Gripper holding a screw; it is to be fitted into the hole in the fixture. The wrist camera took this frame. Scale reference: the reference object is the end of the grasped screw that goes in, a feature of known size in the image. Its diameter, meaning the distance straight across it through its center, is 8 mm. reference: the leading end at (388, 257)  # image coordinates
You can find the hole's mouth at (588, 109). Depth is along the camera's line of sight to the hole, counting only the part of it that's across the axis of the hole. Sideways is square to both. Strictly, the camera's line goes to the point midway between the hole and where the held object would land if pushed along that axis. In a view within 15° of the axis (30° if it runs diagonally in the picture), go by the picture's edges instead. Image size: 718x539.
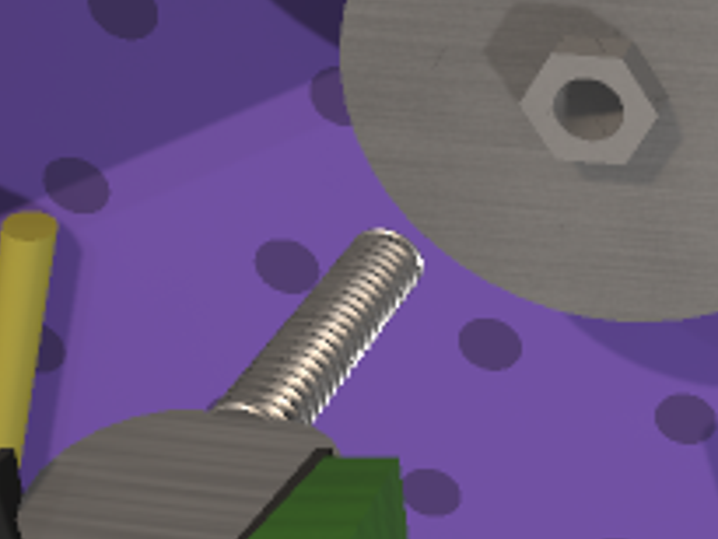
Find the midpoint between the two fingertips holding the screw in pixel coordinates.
(175, 501)

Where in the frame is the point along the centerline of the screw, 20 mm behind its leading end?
(287, 385)

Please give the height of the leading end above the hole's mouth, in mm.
30

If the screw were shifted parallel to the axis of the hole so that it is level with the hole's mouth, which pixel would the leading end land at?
(490, 119)

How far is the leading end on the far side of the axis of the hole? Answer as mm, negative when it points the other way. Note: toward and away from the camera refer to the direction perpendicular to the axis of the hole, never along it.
8

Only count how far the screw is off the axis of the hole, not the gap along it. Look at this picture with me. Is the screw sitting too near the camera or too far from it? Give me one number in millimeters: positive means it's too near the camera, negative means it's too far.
-8 mm

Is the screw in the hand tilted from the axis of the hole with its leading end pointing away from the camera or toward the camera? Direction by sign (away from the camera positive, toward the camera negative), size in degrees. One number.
-4

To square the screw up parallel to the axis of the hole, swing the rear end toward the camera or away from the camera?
toward

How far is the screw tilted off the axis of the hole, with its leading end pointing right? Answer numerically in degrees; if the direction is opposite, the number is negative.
2
